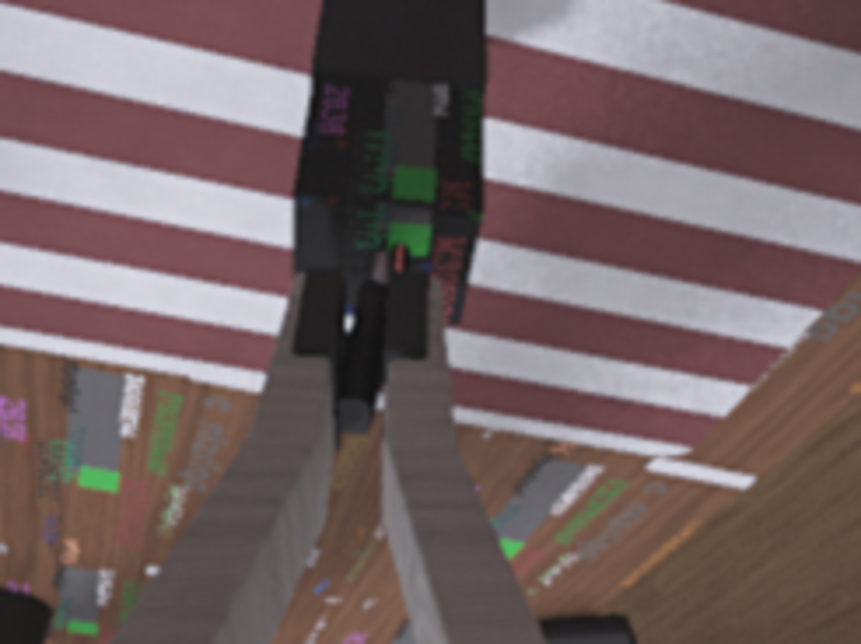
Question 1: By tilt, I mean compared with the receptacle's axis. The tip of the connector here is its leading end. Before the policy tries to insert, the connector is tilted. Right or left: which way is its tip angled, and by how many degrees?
Right, 5 degrees

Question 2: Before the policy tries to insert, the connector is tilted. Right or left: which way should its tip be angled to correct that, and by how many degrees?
Left, 5 degrees

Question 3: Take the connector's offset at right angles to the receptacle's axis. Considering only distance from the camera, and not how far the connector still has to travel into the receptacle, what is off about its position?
It is too close to the camera

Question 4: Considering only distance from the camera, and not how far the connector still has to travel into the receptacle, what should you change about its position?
Move it farther from the camera

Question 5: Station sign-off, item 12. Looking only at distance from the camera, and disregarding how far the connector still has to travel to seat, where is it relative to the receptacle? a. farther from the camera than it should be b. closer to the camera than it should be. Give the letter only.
b

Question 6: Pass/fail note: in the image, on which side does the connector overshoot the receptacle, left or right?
Left

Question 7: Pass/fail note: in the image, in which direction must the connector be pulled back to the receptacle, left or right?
Right

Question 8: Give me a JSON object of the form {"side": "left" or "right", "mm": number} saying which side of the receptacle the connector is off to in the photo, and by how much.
{"side": "left", "mm": 2.3}
